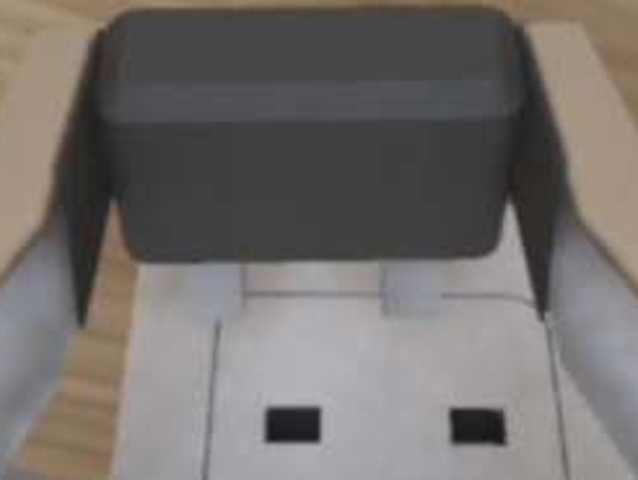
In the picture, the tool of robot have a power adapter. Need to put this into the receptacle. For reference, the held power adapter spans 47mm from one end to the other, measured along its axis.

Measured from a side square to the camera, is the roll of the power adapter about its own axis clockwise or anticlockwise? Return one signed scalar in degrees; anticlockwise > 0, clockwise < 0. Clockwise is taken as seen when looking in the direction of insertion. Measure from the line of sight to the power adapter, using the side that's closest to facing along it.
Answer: 0
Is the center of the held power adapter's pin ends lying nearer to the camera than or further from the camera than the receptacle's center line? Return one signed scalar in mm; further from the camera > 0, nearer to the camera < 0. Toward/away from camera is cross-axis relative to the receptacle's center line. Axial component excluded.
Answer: 7.4
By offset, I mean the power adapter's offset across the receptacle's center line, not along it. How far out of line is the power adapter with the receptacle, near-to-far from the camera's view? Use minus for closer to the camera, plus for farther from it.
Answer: +7.4 mm
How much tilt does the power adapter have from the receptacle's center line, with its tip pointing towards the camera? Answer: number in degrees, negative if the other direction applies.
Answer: 0
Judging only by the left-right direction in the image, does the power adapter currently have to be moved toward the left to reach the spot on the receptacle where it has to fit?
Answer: No
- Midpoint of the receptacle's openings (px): (385, 425)
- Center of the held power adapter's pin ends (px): (313, 305)
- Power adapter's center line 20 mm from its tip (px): (312, 208)
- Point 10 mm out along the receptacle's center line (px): (388, 387)
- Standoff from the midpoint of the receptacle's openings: 13.8 mm
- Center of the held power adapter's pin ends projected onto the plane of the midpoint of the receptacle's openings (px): (313, 361)
